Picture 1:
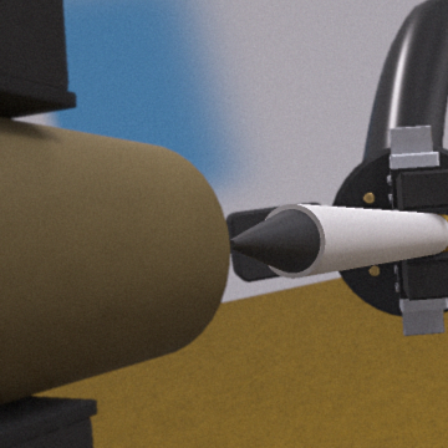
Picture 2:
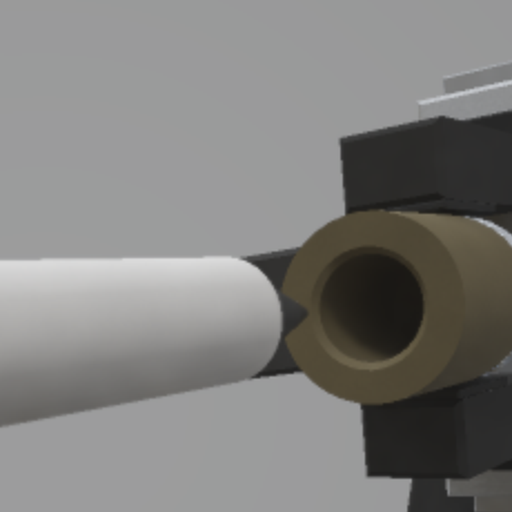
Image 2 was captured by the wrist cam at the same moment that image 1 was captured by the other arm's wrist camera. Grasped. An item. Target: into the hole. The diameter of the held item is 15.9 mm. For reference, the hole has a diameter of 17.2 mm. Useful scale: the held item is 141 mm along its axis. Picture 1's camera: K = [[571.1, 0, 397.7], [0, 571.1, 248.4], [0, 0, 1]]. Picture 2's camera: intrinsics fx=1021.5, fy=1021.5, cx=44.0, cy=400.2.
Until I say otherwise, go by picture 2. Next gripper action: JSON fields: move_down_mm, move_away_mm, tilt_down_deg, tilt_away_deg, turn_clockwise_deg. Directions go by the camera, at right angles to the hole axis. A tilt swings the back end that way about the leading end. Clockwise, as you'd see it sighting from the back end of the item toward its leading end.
{"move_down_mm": 0.3, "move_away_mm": 0.2, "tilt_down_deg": 0, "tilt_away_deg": 0, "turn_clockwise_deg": 0}
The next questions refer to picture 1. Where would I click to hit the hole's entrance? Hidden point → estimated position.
[140, 251]
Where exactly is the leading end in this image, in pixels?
[231, 244]
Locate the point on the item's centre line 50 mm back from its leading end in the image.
[348, 238]
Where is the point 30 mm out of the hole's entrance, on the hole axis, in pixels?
[259, 244]
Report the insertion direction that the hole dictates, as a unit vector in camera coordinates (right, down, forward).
[-0.34, 0.04, -0.94]
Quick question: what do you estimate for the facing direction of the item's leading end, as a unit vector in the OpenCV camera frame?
[-0.33, 0.04, -0.94]
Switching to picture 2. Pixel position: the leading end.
[303, 312]
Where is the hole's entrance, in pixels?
[366, 308]
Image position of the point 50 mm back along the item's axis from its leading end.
[79, 335]
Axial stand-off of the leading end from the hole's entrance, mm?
21.5 mm
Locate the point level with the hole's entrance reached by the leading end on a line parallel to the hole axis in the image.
[368, 306]
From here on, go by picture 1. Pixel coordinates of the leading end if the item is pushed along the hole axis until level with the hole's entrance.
[138, 249]
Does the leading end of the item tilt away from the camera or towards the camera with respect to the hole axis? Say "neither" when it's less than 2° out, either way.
neither
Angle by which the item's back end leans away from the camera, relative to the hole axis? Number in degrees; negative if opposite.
0
